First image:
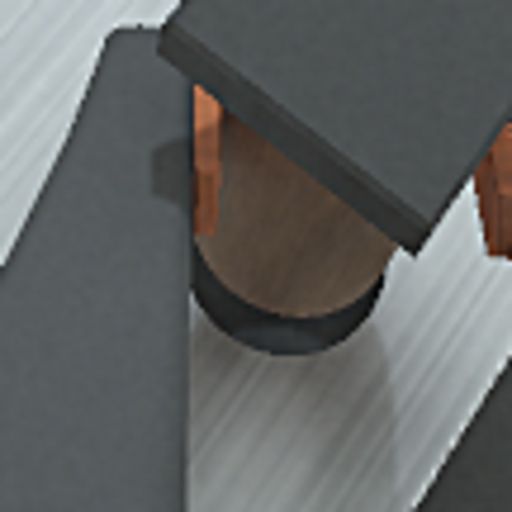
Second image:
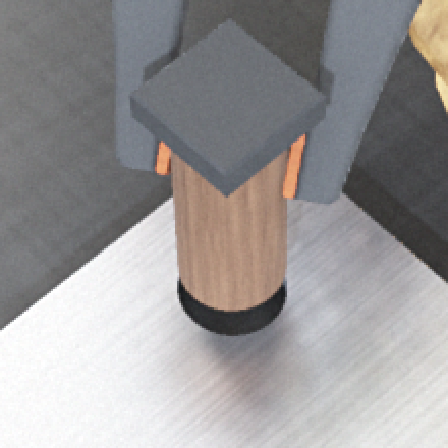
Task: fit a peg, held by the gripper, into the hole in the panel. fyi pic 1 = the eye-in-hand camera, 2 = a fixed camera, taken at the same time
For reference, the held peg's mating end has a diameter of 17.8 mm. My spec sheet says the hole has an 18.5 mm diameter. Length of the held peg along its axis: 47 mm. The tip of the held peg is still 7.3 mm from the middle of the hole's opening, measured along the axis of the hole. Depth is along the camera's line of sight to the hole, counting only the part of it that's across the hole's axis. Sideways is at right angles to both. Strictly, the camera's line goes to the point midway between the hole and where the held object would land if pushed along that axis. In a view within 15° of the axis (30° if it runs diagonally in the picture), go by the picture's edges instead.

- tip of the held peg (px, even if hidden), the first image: [290, 210]
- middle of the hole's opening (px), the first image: [283, 243]
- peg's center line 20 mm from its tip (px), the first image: [323, 136]
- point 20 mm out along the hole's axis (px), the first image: [303, 175]
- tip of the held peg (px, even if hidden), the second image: [232, 269]
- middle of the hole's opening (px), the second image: [232, 287]
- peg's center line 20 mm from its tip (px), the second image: [230, 200]
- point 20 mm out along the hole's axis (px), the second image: [235, 222]
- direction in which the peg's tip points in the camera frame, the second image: [0.00, 0.46, 0.89]
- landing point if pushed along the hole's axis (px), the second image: [231, 292]
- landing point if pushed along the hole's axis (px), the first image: [283, 233]
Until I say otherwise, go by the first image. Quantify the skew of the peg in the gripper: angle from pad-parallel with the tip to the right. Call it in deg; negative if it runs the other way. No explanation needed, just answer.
-2.4
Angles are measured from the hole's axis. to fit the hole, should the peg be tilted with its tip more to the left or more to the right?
right
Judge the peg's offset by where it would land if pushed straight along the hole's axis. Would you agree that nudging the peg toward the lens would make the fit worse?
No
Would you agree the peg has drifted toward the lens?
No
